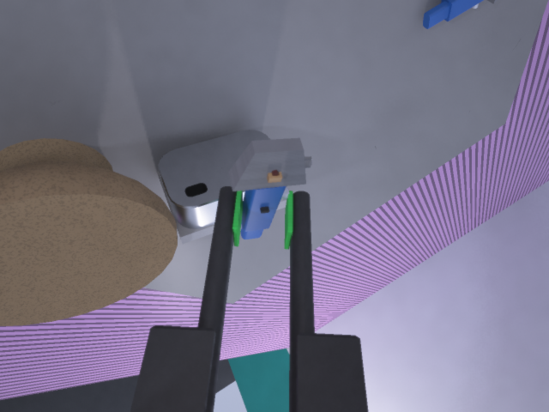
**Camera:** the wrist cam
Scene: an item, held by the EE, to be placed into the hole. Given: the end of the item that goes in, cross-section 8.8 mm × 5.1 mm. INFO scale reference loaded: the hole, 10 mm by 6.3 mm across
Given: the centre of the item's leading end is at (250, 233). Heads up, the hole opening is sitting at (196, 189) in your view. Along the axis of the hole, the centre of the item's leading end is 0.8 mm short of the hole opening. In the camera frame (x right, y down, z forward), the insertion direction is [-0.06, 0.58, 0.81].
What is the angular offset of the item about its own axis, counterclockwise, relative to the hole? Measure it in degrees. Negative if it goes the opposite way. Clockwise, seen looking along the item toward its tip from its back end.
-11
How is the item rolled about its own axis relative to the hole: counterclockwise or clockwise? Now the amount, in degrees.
Clockwise, 11°
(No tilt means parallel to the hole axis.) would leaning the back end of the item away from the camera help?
yes
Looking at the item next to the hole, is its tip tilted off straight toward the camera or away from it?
Its tip is tilted off away from the camera.
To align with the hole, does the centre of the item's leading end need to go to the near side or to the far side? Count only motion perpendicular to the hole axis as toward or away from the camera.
Far side
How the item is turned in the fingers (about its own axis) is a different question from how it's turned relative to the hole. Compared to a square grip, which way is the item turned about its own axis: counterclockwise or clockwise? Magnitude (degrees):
Counterclockwise, 16°
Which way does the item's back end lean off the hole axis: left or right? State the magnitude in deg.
Right, 6°
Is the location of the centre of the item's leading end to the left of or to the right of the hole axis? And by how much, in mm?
Right, 21.7 mm
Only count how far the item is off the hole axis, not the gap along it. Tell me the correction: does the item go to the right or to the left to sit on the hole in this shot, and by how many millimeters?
To the left, 21.7 millimeters
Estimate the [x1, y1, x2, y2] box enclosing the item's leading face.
[241, 227, 260, 239]
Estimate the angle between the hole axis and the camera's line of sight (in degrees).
39°
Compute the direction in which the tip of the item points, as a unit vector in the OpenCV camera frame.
[-0.19, 0.48, 0.85]
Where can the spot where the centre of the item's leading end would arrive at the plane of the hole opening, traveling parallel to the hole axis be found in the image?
(250, 234)
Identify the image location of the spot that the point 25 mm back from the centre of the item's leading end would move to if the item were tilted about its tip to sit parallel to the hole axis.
(251, 198)
